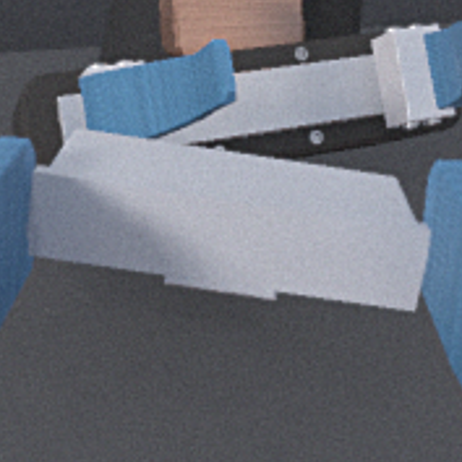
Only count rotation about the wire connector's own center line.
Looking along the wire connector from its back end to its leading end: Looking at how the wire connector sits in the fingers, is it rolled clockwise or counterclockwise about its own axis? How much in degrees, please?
6° clockwise

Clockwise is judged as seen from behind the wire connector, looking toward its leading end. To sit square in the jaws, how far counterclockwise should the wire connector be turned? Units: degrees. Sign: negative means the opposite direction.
6
